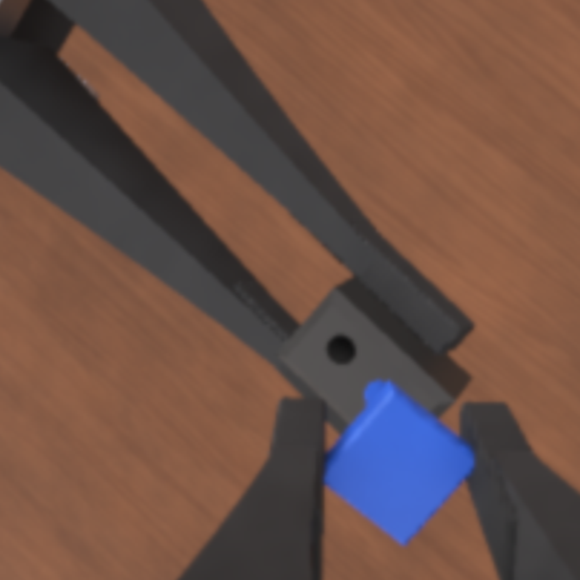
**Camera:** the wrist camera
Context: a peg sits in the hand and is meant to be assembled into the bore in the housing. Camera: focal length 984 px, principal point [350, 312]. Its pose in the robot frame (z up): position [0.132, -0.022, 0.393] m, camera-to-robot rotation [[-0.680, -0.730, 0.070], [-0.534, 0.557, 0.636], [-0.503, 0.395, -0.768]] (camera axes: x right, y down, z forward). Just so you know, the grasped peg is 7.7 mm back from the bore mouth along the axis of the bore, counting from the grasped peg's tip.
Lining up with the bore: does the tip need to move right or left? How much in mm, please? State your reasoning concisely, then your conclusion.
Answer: Tip at [378, 393], bore at [341, 350]
Gap along the axis ≈ 7.7 mm
Pushed straight in, it lands at [392, 380]
Its miss has a component of 51.1 px right
Scale that way ≈ 6.07 px/mm
Offset = 51.1 / 6.07 = 8.4 mm
Final answer: 8.4 mm left
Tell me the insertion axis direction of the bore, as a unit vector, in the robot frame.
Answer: [0.00, 0.32, -0.95]
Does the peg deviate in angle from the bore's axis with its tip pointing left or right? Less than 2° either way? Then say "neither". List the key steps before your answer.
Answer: Tip at [378, 393]
30 mm back along its center line: [397, 466]
If it were straight, that would be at [309, 461]
The difference has a component of 84.3 px right
At about 7.92 px/mm, that's 84.3 / 7.92 = 10.6 mm
Its tail end leans asin(10.6 / 30) = 21° that way, so its tip points left
Final answer: Left
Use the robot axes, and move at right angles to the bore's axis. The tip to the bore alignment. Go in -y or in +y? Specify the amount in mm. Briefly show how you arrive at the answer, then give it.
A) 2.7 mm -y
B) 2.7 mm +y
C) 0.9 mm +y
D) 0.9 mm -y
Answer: Move right ≈ -8.4 mm, along [-0.71, -0.66, -0.22]
Move down in the image ≈ -4.2 mm, along [-0.70, 0.68, 0.23]
y: -8.4 × -0.66 + -4.2 × 0.68 = 2.7 mm
Final answer: B
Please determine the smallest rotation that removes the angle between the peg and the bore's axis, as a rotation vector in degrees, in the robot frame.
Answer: [-14, 14, 5]
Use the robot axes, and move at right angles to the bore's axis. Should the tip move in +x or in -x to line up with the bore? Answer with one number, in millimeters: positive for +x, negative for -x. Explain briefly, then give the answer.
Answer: Move right ≈ -8.4 mm, along [-0.71, -0.66, -0.22]
Move down in the image ≈ -4.2 mm, along [-0.70, 0.68, 0.23]
x: -8.4 × -0.71 + -4.2 × -0.7 = 8.9 mm
Final answer: 8.9
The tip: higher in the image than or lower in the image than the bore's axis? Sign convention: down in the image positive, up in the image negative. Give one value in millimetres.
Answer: 4.2
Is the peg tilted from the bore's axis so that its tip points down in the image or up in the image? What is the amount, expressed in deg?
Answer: 0°
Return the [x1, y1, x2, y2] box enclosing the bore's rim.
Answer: [326, 334, 356, 365]
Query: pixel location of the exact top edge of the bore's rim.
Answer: [341, 334]
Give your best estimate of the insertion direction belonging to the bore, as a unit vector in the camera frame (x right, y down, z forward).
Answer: [0.31, -0.20, 0.93]
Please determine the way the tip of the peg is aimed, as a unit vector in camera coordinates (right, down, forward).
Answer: [-0.05, -0.21, 0.98]
